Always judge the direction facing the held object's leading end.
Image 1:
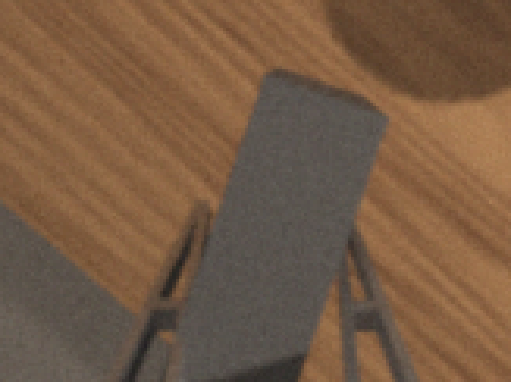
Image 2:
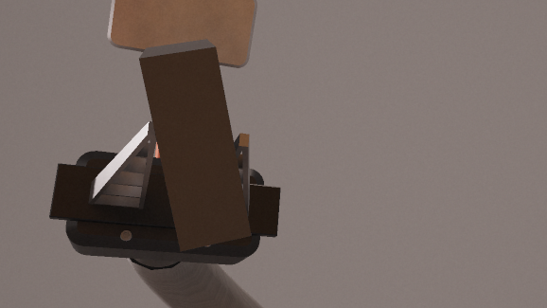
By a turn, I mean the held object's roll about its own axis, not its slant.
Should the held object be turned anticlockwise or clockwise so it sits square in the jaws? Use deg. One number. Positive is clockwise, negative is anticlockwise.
19
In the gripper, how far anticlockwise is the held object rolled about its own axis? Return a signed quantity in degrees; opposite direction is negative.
19
